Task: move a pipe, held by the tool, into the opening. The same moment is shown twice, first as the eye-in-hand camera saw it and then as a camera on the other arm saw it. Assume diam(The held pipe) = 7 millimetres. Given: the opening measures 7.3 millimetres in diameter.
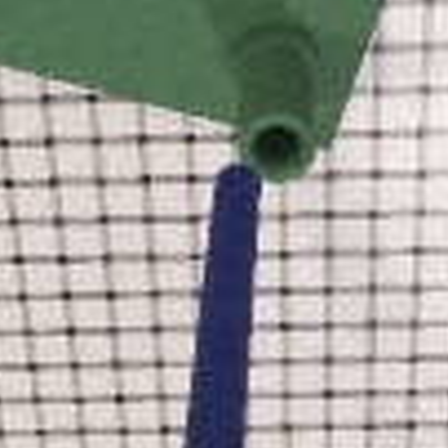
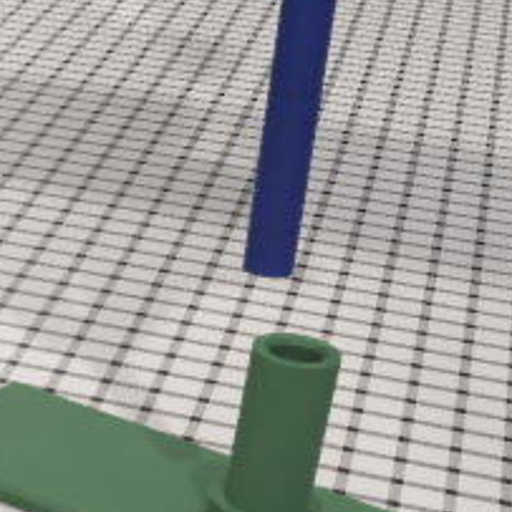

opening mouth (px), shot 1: (277, 148)
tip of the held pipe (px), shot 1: (238, 183)
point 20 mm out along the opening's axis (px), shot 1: (280, 217)
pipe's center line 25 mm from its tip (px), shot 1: (229, 276)
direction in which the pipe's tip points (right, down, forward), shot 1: [0.05, -0.51, 0.86]
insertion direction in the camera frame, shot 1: [0.01, -0.53, 0.85]
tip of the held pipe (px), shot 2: (267, 269)
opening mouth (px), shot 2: (297, 350)
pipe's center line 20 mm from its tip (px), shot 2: (289, 127)
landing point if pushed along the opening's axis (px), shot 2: (253, 341)
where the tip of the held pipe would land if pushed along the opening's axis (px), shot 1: (238, 148)

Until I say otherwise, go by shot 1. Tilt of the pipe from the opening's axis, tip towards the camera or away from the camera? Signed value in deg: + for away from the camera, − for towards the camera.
+1

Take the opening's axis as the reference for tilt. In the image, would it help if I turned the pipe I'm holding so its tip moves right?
No

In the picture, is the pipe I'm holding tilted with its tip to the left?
No

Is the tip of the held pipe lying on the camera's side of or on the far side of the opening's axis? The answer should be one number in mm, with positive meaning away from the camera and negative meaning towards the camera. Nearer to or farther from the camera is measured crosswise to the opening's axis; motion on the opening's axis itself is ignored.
-0.3

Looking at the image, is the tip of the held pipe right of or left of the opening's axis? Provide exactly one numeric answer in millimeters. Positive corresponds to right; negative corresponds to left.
-6.1

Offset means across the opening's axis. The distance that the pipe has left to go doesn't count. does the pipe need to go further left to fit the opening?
no

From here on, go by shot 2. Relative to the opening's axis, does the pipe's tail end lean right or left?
left

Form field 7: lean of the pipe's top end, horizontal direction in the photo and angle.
Left, 2°

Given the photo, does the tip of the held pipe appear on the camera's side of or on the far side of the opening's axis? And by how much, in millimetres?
0.6 mm to the far side
